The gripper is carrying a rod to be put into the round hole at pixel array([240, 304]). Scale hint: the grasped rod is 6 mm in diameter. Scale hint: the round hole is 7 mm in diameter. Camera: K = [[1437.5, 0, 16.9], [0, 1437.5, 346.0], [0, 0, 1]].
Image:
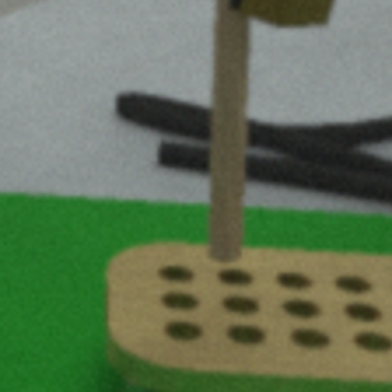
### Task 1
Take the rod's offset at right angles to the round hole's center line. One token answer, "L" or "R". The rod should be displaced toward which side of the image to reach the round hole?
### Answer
R

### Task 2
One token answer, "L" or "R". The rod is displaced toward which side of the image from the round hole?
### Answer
L

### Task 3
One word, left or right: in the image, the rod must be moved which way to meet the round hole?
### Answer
right

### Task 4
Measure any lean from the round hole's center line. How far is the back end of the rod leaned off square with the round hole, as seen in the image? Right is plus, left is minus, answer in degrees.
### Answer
-5°

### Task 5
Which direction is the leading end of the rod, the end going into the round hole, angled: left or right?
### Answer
right

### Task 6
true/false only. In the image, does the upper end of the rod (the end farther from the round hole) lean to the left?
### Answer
true

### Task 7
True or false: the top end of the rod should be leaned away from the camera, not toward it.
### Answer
False

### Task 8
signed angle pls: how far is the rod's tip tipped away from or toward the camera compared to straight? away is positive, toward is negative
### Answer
-5°

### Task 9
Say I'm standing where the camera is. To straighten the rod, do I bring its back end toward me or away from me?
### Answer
Toward
